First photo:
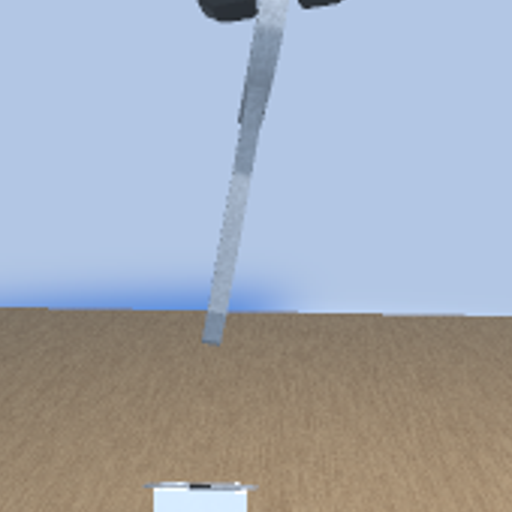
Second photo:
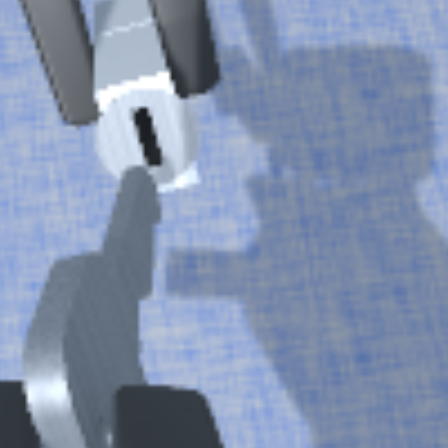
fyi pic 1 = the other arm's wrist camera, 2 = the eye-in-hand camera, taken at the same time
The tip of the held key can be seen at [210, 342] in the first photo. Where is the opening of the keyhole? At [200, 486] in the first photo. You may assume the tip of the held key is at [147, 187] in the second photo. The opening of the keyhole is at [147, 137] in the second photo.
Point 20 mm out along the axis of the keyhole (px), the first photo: [202, 323]
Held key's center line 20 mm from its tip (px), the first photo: [238, 190]
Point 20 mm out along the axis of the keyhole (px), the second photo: [156, 189]
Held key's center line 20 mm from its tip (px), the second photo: [127, 269]
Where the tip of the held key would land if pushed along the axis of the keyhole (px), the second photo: [140, 141]
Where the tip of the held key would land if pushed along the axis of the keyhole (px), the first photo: [209, 486]
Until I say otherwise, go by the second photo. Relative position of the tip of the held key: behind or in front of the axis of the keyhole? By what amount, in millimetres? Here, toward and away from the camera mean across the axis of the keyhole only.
0 mm
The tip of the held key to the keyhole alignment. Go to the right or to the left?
Right
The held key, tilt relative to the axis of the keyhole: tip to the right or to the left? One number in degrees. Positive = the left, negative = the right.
-9
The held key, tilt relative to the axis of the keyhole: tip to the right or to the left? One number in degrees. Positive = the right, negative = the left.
9
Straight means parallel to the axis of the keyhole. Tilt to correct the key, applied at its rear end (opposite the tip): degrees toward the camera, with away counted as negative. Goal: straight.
3°
